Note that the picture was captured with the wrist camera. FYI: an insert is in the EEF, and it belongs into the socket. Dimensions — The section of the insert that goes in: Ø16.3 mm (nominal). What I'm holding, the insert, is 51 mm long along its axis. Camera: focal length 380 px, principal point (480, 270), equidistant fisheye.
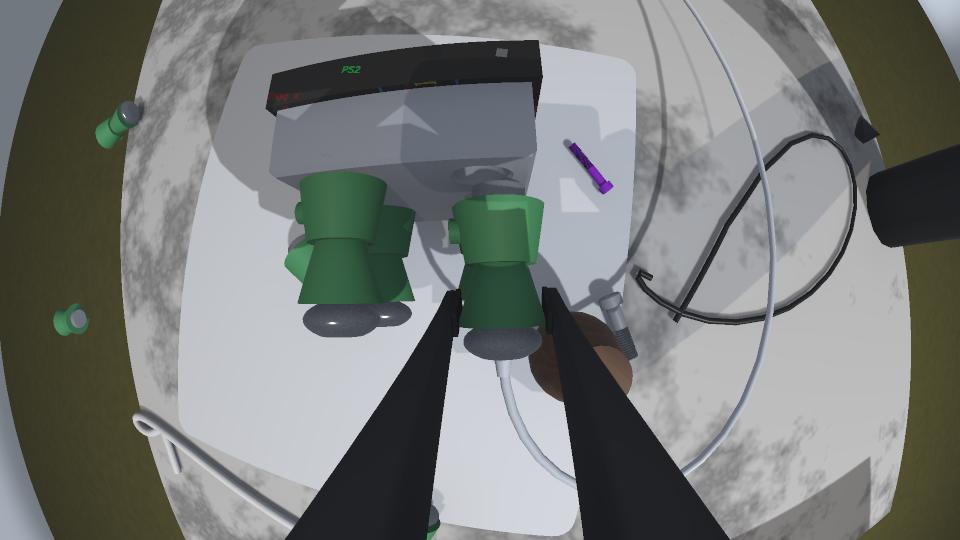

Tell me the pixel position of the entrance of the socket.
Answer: (481, 176)
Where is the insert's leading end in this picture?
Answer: (498, 187)
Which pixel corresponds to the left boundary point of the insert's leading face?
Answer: (473, 188)
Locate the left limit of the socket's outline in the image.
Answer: (453, 177)
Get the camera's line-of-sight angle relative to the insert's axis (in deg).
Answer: 74 degrees
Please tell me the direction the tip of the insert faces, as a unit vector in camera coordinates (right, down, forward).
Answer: [-0.02, -1.00, 0.07]
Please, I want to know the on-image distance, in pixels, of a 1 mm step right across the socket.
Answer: 3.5
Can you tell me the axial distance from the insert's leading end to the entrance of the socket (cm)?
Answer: 0.13 cm
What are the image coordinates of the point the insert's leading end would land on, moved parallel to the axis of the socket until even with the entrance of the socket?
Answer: (498, 183)
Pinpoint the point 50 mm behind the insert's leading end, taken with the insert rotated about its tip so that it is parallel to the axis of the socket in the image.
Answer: (503, 353)
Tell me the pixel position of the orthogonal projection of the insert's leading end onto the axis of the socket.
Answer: (481, 180)
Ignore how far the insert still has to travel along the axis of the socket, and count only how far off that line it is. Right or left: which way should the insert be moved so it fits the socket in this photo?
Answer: left
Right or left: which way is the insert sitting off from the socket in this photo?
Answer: right
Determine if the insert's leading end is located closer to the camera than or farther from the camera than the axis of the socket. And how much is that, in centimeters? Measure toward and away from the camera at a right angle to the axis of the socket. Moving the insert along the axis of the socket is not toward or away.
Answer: Farther, 0.77 cm
